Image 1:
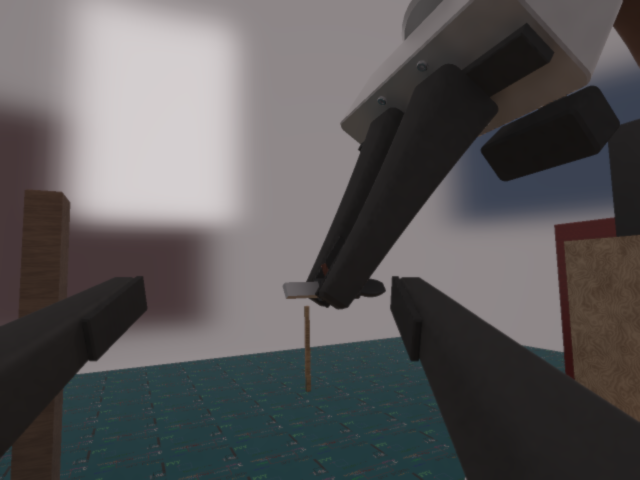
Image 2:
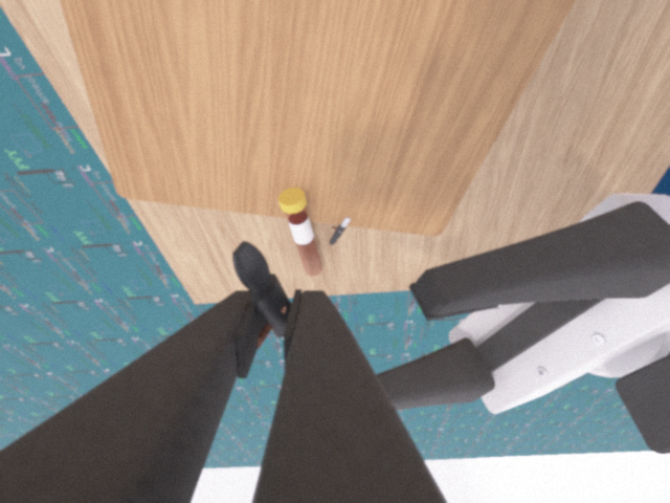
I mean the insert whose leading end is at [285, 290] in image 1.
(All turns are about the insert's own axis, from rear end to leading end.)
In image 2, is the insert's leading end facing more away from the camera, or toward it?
away
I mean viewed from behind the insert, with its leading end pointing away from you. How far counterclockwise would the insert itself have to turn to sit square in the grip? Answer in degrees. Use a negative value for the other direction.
29.6
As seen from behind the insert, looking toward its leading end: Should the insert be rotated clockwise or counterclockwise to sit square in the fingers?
counterclockwise
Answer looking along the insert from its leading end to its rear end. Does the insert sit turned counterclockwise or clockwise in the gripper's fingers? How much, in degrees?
counterclockwise, 29.6 degrees
